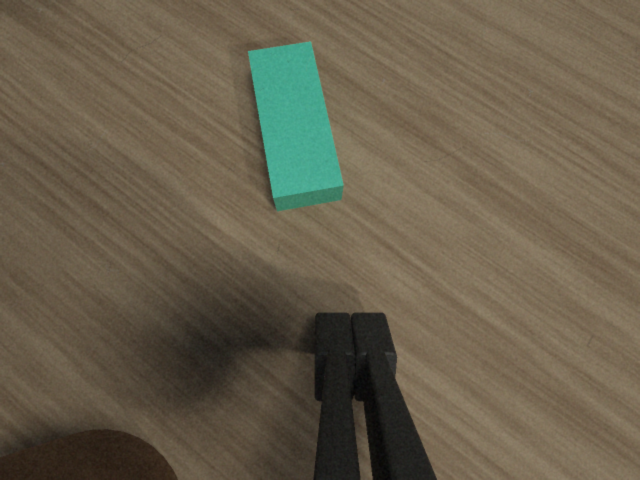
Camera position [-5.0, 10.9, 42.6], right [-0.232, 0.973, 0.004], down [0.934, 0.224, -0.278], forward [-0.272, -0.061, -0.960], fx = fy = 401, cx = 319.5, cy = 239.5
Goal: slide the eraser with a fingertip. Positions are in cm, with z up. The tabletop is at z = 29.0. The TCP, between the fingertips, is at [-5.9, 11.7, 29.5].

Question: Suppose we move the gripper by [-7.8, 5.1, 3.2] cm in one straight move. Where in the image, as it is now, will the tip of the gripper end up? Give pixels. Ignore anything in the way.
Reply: [587, 100]

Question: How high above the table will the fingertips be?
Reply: 3.7 cm

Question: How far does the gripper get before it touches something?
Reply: All the way

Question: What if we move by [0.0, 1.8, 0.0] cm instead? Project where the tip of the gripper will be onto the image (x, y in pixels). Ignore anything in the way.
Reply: [404, 347]

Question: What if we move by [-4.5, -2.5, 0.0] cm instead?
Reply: [308, 191]
